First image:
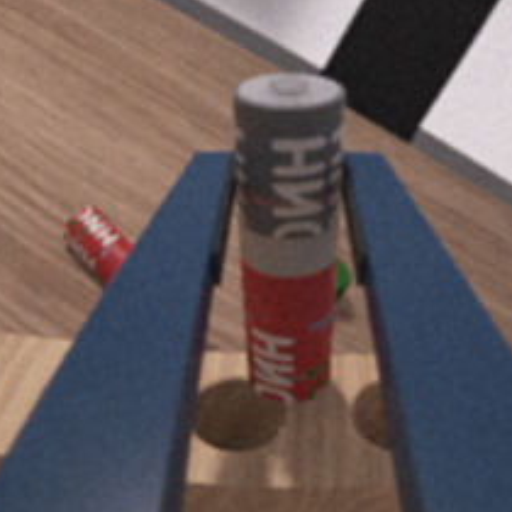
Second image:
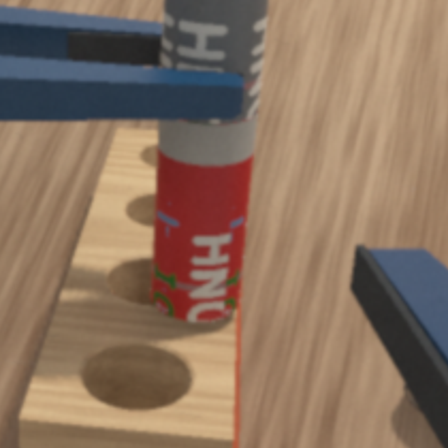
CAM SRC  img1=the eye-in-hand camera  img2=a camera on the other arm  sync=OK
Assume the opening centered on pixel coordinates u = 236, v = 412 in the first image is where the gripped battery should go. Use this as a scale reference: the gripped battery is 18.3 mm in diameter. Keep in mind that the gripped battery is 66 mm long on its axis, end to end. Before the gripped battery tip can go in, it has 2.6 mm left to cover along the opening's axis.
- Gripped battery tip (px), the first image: (289, 374)
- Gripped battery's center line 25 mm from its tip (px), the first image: (288, 286)
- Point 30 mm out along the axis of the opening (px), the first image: (226, 306)
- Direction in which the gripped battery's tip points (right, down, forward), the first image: [-0.02, 0.91, 0.40]
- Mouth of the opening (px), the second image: (153, 278)
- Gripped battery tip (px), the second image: (194, 299)
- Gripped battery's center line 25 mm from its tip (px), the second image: (202, 189)
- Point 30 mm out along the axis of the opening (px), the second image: (159, 152)
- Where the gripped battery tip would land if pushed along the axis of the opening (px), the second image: (194, 309)
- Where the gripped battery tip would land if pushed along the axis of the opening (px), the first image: (289, 381)
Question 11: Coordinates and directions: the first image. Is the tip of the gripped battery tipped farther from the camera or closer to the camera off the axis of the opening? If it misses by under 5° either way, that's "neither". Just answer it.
neither
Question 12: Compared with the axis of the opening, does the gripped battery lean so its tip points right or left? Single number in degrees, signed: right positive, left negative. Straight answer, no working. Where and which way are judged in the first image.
0
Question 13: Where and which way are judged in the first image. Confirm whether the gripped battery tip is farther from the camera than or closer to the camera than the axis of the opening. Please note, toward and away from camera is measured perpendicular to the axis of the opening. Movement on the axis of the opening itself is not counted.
Farther
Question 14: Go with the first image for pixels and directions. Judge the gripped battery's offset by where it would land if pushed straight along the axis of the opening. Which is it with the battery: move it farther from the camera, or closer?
Move it closer to the camera, 8 mm.
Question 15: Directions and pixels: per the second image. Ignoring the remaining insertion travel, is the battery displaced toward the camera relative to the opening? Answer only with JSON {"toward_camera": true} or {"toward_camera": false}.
{"toward_camera": true}
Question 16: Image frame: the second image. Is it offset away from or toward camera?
Toward
